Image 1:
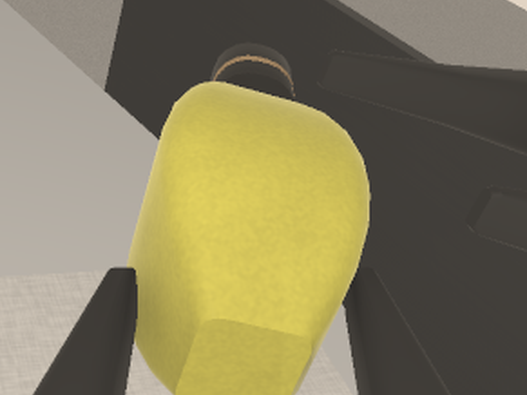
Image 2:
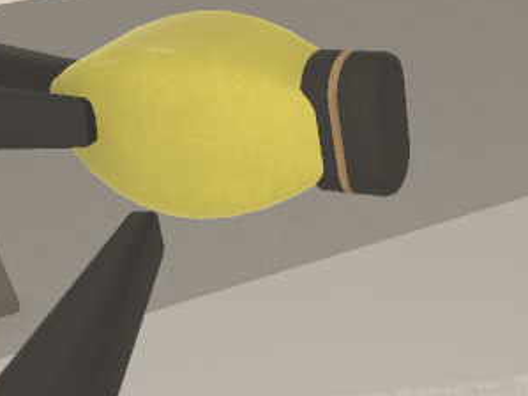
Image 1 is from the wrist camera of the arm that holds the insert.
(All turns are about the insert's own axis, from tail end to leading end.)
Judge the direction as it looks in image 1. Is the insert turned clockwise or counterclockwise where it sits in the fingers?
Clockwise
